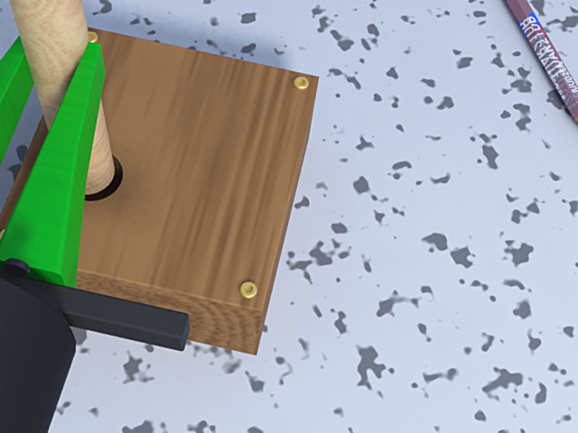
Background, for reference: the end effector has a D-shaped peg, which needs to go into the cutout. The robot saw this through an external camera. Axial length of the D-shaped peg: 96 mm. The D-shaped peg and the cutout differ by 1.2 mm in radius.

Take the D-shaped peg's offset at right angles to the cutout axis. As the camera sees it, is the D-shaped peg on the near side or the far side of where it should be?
the near side
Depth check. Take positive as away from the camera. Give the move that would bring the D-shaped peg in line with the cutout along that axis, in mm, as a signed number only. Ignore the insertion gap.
+1.5
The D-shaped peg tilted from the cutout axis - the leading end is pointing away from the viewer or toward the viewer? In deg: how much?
0°
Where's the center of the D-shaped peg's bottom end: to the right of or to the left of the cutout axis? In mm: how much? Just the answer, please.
1.4 mm left
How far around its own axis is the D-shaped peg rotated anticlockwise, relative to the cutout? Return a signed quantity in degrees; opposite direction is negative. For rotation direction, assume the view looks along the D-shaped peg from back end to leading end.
0
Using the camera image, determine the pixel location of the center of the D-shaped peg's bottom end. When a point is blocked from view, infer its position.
(87, 172)
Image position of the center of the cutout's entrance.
(92, 174)
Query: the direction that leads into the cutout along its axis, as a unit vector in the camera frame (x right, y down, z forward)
[-0.07, 0.47, 0.88]
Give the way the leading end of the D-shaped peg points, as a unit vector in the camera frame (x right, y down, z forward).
[-0.07, 0.47, 0.88]
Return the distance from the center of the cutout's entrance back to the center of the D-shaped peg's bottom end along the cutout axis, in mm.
4.3
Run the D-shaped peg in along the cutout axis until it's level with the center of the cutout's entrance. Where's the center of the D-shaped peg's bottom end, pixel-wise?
(89, 179)
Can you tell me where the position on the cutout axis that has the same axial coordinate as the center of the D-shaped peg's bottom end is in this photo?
(90, 167)
